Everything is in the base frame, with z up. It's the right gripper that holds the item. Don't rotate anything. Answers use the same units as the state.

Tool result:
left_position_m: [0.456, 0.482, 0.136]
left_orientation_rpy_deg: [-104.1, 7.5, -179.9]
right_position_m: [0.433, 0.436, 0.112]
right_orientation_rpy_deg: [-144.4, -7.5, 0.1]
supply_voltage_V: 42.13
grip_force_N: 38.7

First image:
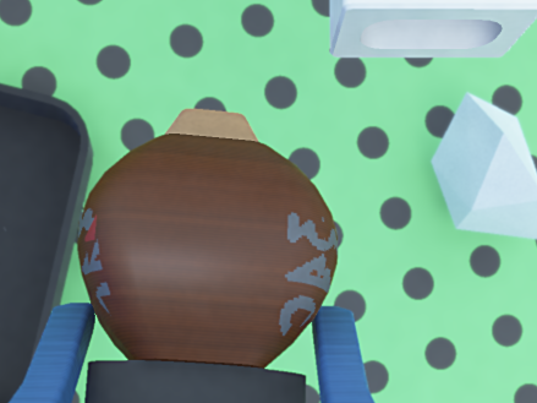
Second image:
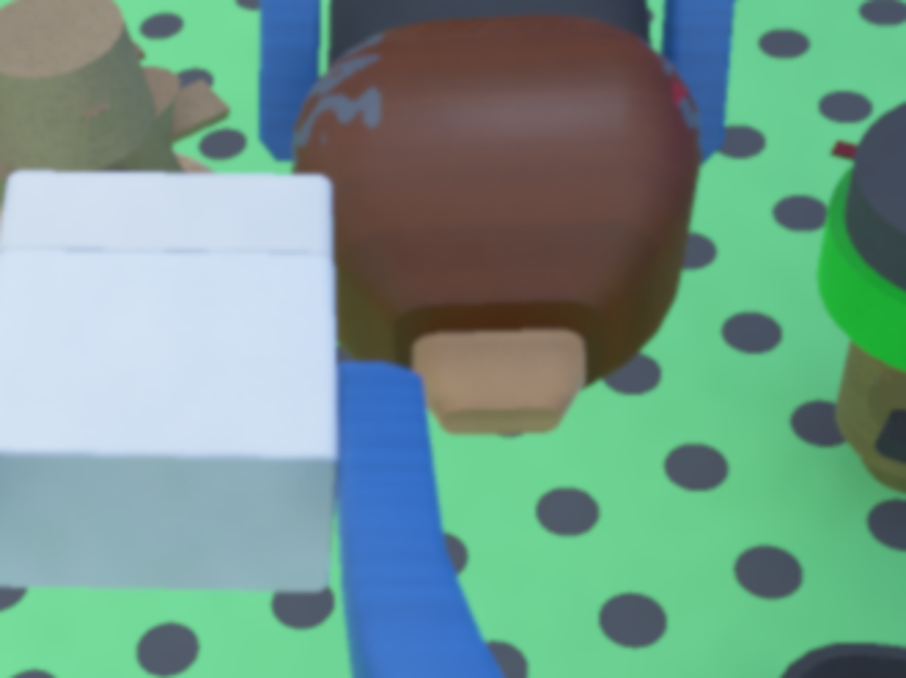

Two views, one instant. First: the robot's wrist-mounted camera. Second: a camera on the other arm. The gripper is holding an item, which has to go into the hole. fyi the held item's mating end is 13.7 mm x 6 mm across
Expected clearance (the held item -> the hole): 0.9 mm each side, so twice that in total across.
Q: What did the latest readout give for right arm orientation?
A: [-144.4, -7.5, 0.1]
